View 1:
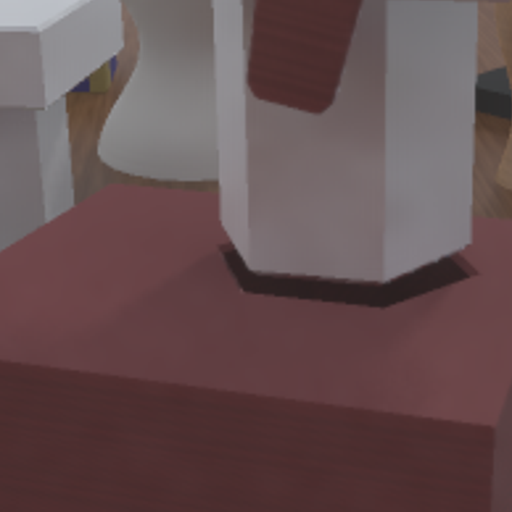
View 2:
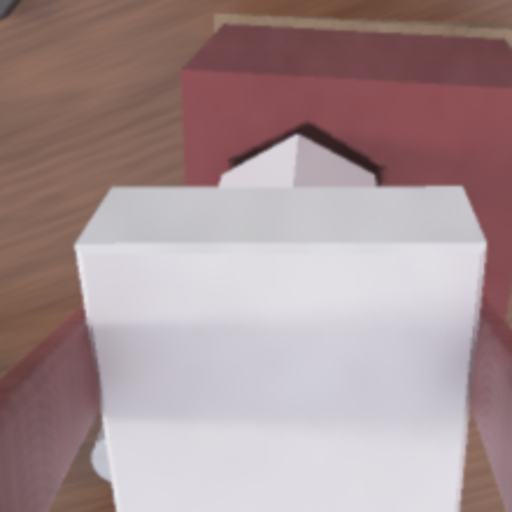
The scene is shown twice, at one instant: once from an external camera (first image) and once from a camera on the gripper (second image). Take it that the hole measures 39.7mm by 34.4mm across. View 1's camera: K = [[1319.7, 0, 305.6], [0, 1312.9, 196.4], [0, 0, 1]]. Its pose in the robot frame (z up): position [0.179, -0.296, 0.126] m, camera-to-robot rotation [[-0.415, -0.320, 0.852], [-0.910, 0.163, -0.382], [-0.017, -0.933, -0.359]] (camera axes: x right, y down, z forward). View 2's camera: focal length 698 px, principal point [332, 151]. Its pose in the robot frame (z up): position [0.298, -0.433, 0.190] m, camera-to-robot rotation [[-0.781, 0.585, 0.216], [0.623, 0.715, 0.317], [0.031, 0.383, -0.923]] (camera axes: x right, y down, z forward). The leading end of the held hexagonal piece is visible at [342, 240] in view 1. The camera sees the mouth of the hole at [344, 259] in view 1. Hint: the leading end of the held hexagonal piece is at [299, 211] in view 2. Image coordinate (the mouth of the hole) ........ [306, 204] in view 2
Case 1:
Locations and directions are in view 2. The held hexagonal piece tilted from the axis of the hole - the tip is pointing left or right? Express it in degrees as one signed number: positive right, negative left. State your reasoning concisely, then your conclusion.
Tip at [299, 211]
50 mm back along its center line: [289, 352]
If it were straight, that would be at [269, 351]
The difference has a component of 19.8 px right
At about 6.1 px/mm, that's 19.8 / 6.1 = 3.2 mm
Its back end leans asin(3.2 / 50) = 4° that way, so its tip points left
Answer: -4

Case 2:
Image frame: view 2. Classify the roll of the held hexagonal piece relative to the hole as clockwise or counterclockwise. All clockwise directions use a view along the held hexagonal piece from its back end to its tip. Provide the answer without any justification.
Counterclockwise
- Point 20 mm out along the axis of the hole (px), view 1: [346, 132]
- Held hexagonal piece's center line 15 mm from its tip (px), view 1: [342, 147]
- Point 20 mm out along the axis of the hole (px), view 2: [298, 247]
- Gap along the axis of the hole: 2.6 mm
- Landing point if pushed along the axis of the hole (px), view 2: [300, 206]
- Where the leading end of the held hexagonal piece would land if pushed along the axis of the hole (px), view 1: [342, 256]
